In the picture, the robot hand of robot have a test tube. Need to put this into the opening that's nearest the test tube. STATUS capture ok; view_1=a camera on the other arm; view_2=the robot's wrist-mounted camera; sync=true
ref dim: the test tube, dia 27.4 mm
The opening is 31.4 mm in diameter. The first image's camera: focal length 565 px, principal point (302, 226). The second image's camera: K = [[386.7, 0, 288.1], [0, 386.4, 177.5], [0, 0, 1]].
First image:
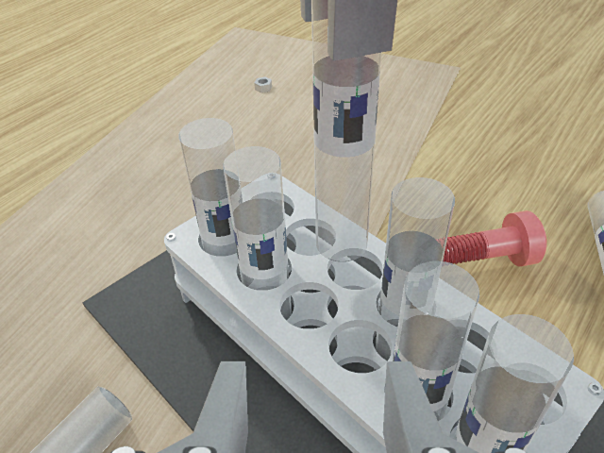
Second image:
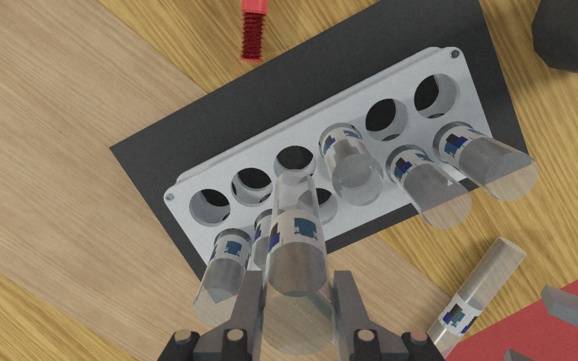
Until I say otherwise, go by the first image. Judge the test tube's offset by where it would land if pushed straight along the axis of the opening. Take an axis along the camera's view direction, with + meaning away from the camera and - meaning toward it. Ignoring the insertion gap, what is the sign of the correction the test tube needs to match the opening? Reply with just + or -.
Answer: +

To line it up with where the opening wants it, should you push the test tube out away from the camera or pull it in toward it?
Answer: Push out

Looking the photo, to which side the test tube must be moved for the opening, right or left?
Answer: Right
